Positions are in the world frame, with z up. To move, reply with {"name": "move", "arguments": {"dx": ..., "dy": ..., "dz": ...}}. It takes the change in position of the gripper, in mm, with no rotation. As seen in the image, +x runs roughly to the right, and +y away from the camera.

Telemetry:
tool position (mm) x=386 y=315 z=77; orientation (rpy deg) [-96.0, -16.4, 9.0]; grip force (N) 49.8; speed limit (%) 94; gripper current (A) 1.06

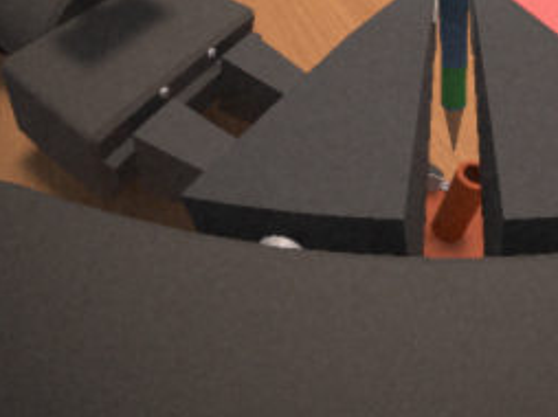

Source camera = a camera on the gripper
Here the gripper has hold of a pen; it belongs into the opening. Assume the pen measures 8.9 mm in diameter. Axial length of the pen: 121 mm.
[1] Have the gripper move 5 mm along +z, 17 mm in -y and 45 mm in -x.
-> {"name": "move", "arguments": {"dx": -45, "dy": -17, "dz": 5}}

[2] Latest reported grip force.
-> 49.8 N

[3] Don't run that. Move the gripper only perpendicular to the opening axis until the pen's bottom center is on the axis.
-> {"name": "move", "arguments": {"dx": 11, "dy": -3, "dz": 0}}
